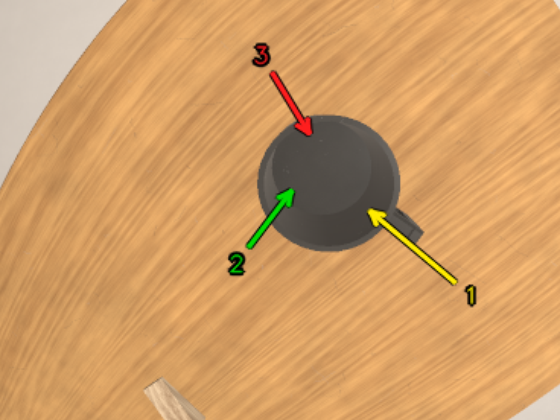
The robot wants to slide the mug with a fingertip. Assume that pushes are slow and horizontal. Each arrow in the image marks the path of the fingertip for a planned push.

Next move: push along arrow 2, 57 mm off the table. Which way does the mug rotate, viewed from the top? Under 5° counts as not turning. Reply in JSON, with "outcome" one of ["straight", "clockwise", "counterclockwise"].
{"outcome": "clockwise"}
